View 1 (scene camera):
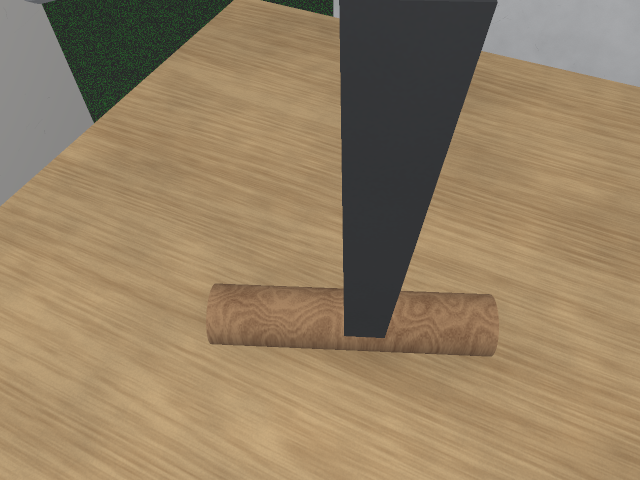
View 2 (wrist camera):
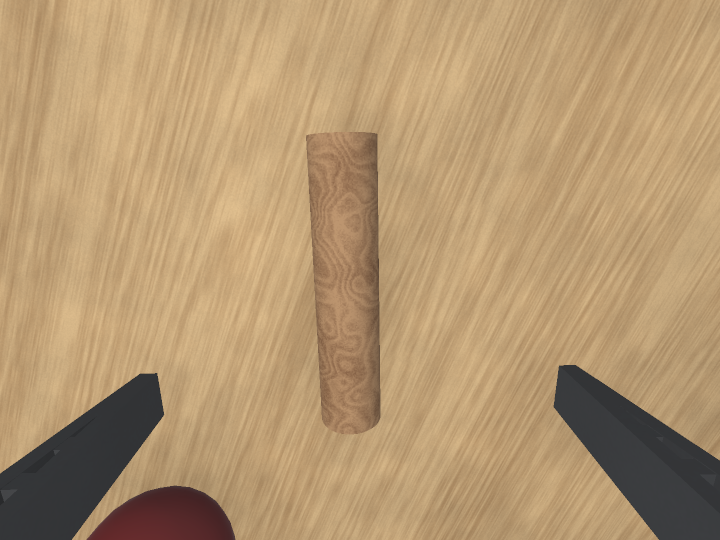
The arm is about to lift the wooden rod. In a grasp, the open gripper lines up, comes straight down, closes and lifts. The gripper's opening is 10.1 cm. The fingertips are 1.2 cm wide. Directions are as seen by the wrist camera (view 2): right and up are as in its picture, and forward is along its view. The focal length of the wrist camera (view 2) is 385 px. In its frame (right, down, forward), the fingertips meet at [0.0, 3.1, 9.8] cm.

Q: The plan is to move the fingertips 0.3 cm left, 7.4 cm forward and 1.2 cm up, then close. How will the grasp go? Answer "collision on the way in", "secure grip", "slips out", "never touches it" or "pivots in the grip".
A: secure grip

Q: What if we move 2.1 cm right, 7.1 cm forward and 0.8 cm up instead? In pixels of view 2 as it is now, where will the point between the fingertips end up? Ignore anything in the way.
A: [406, 321]

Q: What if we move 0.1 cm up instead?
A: [359, 387]

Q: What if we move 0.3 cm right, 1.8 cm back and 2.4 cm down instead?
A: [374, 531]
